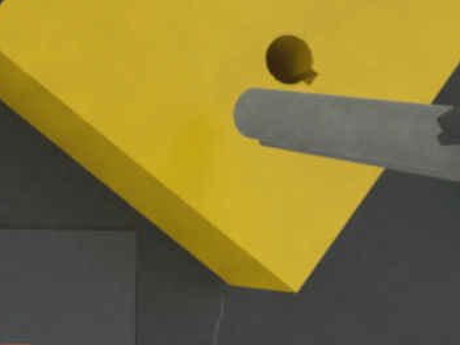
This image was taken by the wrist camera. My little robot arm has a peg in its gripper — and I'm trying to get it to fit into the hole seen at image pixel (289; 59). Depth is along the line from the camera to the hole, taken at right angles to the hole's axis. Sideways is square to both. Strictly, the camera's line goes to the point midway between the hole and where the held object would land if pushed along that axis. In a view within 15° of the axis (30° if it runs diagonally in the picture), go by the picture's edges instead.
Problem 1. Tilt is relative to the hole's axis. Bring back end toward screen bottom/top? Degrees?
Toward screen top, 17°
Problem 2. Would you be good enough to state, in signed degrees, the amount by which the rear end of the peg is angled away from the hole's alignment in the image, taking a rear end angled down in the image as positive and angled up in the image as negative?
+17°
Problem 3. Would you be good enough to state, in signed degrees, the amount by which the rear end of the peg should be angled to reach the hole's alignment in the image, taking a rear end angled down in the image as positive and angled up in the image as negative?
-17°
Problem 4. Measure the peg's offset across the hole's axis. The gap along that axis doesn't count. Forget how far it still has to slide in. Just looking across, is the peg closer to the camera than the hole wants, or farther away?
closer
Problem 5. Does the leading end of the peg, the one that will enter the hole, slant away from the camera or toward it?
toward
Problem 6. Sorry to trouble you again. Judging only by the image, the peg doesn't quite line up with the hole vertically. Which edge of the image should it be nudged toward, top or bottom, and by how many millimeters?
Top, 6.0 mm
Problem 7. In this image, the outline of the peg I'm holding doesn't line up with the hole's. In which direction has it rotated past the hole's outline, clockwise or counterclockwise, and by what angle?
Clockwise, 22°.
